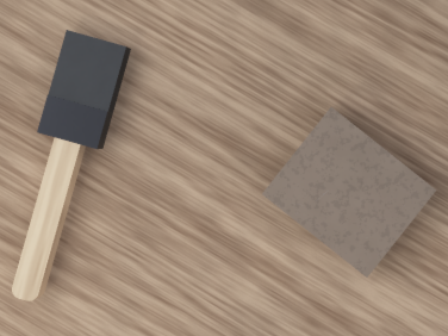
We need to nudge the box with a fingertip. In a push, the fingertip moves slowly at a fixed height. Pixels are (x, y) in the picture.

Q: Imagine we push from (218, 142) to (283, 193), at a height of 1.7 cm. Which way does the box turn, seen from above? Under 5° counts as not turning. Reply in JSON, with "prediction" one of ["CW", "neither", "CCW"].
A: {"prediction": "CCW"}

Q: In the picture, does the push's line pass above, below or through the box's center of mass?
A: Below it

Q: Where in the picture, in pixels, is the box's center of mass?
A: (348, 191)
